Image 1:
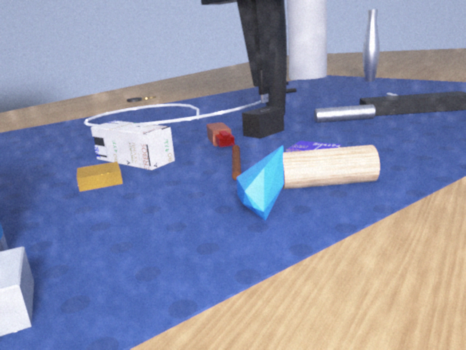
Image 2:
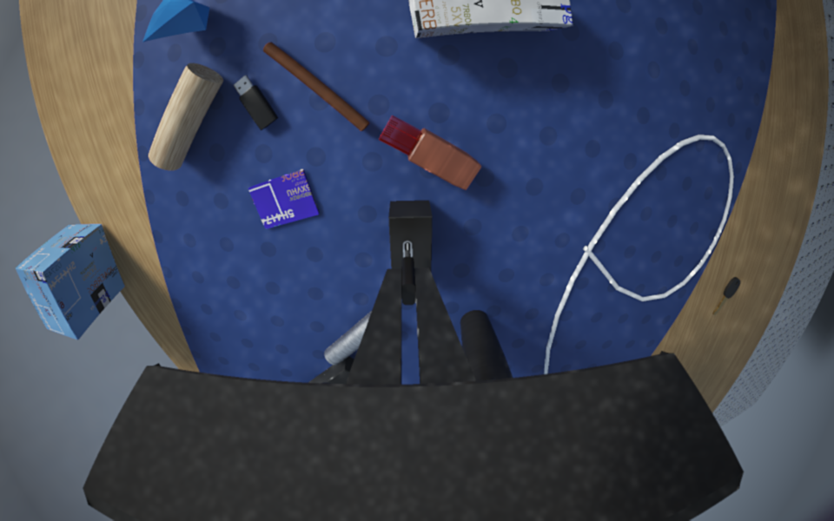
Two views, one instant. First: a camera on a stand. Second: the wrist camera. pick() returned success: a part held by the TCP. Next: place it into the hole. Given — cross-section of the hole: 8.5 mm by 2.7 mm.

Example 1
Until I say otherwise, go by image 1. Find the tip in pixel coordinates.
[264, 102]
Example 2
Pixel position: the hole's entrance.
[265, 110]
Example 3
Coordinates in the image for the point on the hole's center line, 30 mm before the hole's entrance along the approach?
[263, 73]
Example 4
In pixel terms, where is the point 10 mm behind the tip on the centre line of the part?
[264, 90]
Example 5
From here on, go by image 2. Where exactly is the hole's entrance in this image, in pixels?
[407, 250]
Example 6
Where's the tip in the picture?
[407, 257]
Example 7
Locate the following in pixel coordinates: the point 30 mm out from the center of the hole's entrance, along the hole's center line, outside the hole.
[408, 289]
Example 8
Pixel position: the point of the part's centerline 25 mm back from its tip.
[408, 292]
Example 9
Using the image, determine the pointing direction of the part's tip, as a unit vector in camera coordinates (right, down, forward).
[-0.02, -0.53, 0.85]
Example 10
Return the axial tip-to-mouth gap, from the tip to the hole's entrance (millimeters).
6.4 mm
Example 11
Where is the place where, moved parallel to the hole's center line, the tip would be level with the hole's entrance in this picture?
[407, 250]
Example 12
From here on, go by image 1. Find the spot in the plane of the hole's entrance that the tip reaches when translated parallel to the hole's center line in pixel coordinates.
[265, 110]
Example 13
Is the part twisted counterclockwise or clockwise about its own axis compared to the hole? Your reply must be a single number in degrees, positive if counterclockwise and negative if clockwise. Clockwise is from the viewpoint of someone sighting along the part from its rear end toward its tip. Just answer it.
0
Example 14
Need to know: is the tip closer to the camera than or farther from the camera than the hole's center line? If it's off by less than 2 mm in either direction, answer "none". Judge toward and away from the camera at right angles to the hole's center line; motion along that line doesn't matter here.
none
